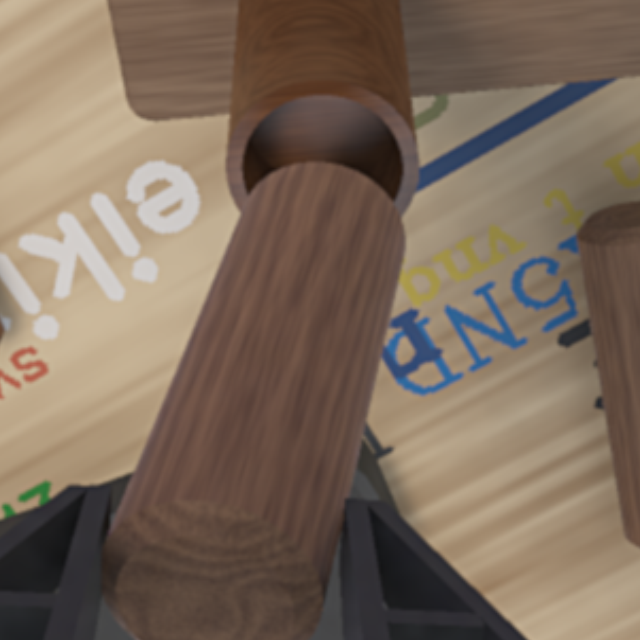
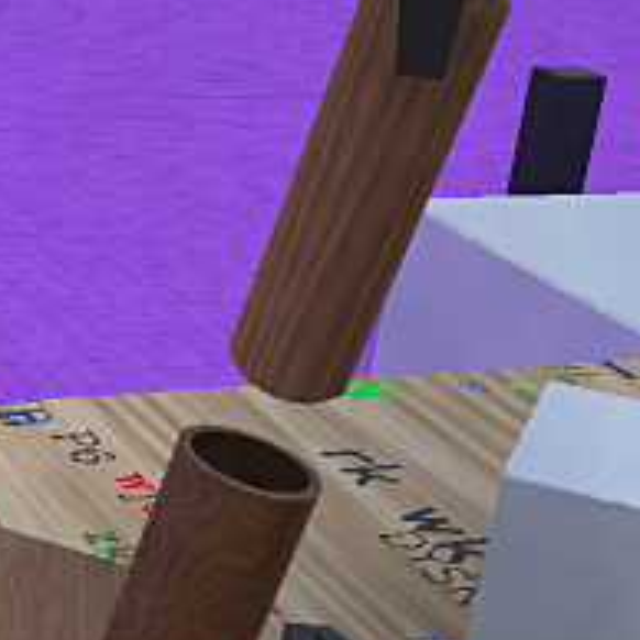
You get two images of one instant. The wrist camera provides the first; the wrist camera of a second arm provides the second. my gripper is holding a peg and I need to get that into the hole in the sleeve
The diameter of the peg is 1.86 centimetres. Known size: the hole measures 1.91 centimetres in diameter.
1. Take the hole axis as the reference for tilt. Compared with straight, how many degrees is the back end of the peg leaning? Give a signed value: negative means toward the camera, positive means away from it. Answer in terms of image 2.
-9°
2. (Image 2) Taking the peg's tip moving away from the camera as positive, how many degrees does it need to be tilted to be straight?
-9°
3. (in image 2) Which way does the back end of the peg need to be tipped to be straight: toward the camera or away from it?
The back end needs to be tipped away from the camera.
